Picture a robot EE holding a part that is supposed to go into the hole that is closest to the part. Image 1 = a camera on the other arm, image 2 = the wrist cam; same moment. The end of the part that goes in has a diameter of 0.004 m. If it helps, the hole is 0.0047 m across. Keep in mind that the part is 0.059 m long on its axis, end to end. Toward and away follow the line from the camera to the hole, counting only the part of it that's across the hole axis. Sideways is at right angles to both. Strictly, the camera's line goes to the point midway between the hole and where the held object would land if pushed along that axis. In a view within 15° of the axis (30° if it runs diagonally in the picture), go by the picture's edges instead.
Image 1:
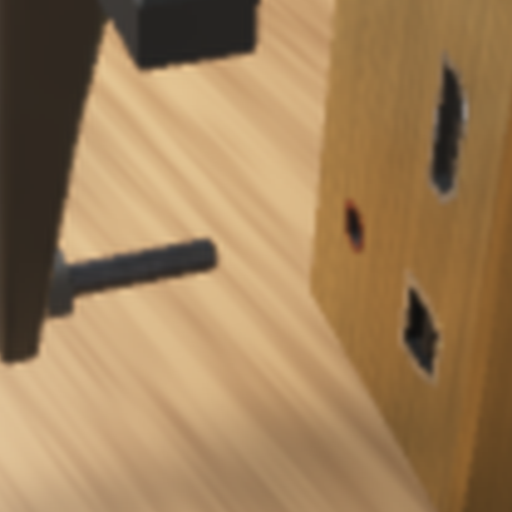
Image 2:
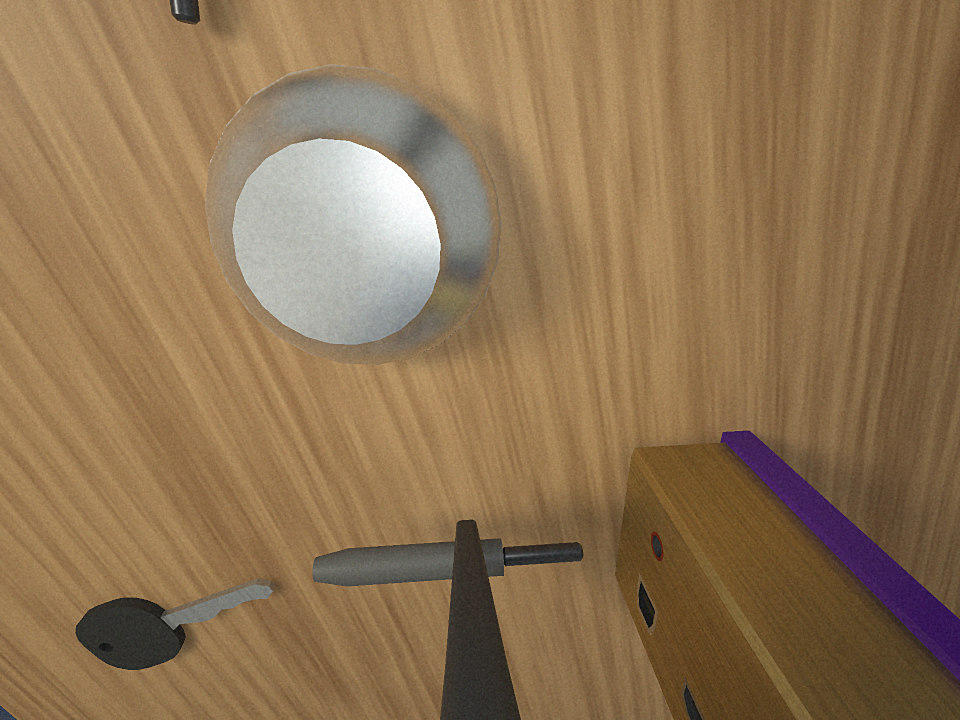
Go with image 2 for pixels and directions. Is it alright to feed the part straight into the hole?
Yes. It's lined up and straight, so guide it straight in.
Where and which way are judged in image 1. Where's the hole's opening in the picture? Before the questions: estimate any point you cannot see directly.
(354, 226)
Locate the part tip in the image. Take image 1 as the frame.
(215, 253)
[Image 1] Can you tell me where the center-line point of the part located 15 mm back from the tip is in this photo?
(90, 277)
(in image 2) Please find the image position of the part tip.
(581, 551)
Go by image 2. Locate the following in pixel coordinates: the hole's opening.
(657, 546)
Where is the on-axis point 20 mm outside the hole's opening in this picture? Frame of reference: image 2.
(569, 552)
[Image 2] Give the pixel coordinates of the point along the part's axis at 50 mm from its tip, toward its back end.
(358, 566)
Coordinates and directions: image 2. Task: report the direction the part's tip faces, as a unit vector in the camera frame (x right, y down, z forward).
[1.00, -0.05, 0.04]
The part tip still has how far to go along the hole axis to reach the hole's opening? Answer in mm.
17.3 mm
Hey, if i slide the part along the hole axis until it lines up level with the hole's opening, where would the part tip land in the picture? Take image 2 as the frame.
(656, 546)
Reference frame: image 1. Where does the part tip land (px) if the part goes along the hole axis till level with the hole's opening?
(354, 226)
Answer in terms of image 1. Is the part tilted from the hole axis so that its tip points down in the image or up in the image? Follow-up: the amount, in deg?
0°
